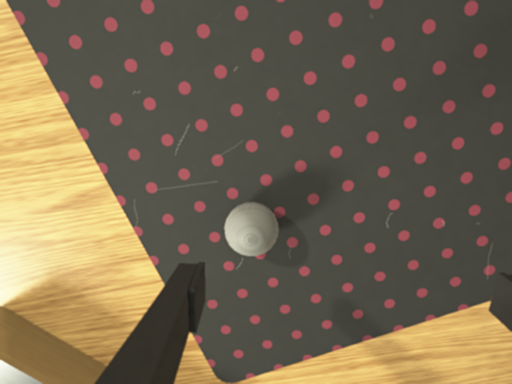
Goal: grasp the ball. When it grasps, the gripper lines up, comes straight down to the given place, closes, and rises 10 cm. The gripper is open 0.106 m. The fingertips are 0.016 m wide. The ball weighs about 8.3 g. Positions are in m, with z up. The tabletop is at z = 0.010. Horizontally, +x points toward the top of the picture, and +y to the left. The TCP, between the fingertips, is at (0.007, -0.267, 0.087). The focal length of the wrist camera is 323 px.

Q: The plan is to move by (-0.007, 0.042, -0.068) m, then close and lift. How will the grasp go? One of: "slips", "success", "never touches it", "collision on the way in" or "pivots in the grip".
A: success

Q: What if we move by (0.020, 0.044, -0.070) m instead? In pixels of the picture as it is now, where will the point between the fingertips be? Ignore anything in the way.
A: (241, 185)
